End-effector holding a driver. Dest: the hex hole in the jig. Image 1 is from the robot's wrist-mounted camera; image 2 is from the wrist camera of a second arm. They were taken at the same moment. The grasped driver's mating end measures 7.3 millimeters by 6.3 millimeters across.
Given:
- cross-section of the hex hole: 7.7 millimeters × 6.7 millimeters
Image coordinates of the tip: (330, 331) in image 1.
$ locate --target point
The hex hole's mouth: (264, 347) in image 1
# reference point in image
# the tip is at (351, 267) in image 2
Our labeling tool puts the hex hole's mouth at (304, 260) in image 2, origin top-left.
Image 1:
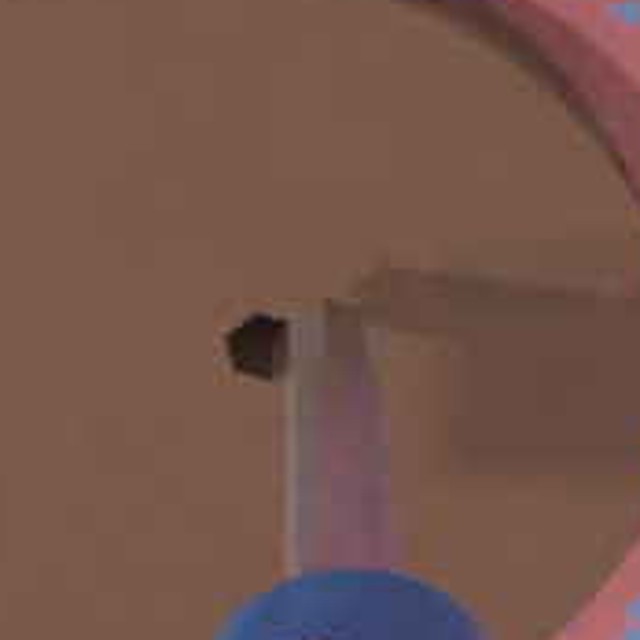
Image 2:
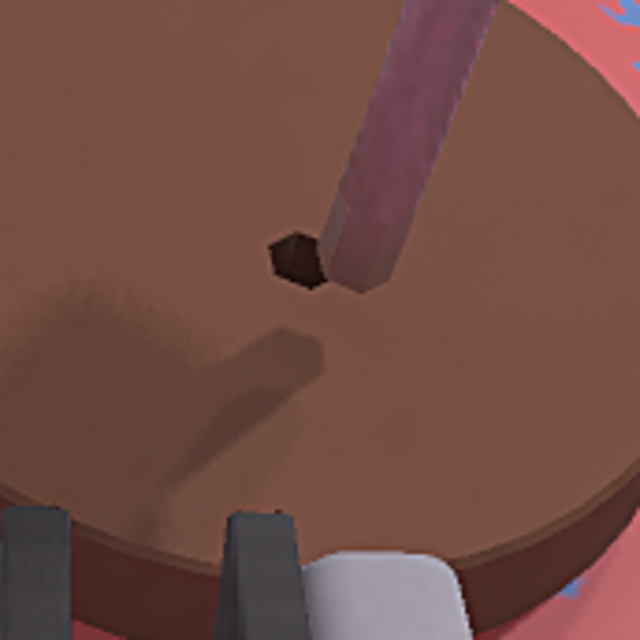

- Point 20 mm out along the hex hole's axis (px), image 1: (270, 482)
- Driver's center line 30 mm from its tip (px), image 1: (340, 542)
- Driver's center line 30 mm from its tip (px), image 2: (441, 29)
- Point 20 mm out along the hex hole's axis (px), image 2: (337, 112)
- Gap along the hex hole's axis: 8.5 mm
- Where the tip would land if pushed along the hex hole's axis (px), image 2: (337, 328)
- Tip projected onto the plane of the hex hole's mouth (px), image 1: (324, 282)

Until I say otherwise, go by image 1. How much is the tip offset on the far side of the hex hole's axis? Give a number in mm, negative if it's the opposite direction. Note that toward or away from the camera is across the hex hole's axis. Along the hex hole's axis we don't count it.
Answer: -6.5

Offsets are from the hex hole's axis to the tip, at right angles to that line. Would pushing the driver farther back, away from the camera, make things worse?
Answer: No

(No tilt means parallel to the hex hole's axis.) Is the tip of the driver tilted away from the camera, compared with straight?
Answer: Yes

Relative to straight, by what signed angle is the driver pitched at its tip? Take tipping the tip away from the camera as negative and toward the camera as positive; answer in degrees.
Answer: -4°

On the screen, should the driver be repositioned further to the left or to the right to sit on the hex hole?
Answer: It should be repositioned further to the left.
